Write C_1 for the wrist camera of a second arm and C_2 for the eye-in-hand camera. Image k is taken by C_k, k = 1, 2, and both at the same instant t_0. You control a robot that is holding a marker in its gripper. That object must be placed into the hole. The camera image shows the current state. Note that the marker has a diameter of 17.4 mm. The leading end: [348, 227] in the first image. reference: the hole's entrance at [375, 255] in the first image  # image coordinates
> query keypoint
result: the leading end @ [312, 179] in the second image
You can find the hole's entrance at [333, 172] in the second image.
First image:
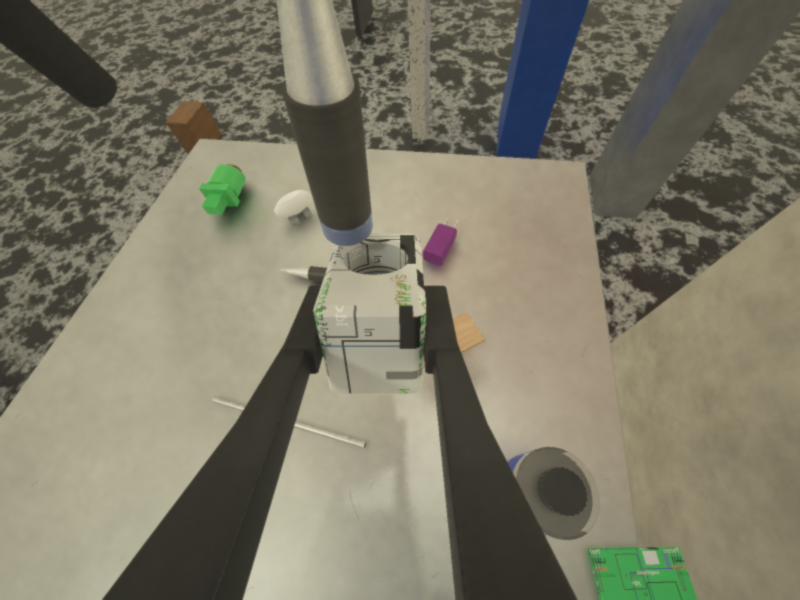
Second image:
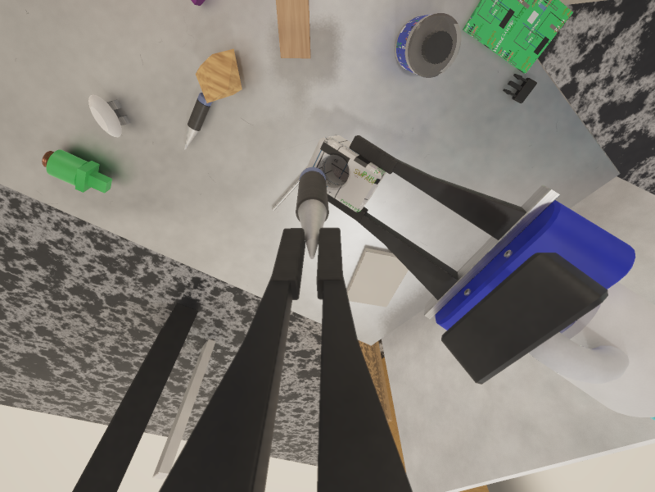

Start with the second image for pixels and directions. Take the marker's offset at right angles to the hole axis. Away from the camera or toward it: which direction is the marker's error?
Away from the camera.
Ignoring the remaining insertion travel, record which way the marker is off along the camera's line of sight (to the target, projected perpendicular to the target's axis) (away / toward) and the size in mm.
Away, 13.0 mm
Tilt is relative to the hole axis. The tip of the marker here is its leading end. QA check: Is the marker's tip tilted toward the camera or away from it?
The tip is tilted 14.2° away from the camera.
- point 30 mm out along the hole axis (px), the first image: [370, 162]
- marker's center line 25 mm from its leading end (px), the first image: [336, 168]
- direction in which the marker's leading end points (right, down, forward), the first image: [-0.01, 0.49, 0.87]
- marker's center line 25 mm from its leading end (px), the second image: [312, 195]
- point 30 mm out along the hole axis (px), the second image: [317, 180]
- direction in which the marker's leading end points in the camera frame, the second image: [-0.05, -0.56, 0.83]
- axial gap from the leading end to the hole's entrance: 5.8 mm
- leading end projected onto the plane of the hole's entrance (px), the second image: [315, 177]
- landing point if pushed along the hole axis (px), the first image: [349, 242]
